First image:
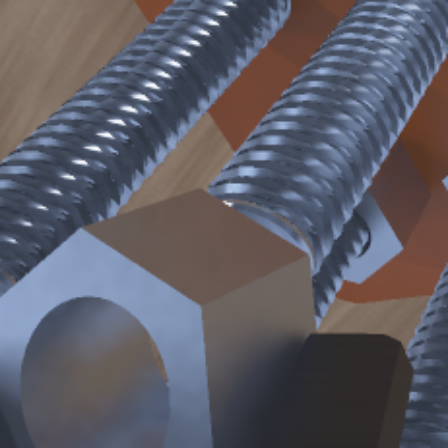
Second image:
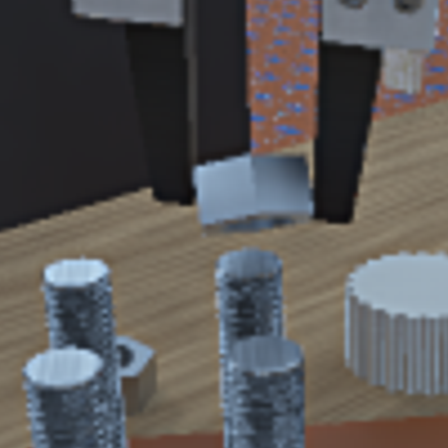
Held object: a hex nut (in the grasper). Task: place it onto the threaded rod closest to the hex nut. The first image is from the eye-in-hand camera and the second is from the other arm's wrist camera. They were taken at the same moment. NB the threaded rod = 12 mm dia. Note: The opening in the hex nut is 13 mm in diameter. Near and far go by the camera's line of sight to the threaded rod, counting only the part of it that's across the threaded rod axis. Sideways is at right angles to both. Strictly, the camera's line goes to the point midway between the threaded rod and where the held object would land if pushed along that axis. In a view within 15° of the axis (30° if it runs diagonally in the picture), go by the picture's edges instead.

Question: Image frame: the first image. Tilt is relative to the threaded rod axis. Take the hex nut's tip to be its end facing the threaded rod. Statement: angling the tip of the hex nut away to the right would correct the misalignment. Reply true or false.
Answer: false

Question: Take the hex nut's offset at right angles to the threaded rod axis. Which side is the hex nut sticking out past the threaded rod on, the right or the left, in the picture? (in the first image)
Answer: right

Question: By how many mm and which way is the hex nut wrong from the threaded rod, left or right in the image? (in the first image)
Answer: 1.5 mm right

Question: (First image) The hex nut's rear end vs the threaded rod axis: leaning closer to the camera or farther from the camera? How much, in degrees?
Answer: Closer, 18°

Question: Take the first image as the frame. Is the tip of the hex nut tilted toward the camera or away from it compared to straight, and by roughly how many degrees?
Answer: Away from the camera, 18°
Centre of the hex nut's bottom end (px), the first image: (215, 331)
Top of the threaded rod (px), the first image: (244, 255)
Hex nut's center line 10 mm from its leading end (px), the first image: (95, 392)
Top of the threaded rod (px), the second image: (249, 261)
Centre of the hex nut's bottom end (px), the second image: (257, 224)
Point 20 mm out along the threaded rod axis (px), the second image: (245, 153)
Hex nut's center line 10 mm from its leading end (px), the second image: (250, 167)
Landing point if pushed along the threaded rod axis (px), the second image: (259, 262)
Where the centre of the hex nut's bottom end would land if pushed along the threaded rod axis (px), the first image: (265, 256)

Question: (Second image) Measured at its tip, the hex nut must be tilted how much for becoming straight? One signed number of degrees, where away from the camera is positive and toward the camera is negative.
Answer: +31°
